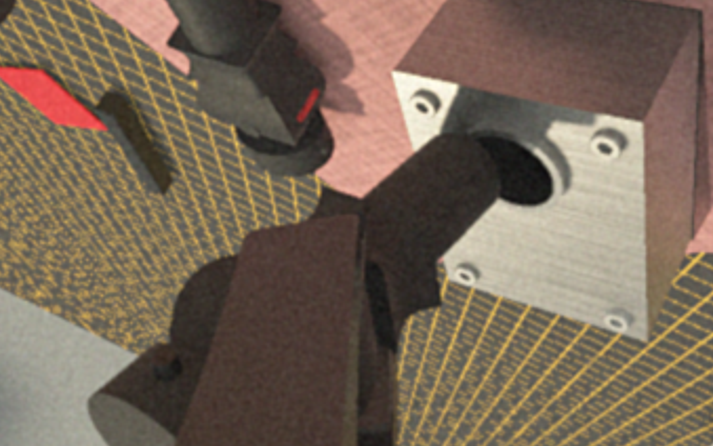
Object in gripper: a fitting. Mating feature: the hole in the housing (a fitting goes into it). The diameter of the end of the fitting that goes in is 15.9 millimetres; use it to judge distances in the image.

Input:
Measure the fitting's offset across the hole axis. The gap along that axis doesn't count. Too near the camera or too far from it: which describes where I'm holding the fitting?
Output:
Too far from it.

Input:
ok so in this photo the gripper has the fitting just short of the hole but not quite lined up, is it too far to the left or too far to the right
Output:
too far to the left

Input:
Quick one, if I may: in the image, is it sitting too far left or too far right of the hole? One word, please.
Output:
left

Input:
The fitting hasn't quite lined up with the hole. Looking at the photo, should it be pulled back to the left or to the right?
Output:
It should be pulled back to the right.

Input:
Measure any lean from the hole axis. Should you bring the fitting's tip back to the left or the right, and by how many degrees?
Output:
The left, 10.6°

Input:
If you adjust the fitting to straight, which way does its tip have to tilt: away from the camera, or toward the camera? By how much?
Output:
Toward the camera, 8.4 degrees

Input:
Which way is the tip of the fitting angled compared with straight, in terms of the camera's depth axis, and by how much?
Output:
Away from the camera, 8.4°

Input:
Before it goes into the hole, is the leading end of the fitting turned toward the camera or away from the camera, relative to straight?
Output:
away
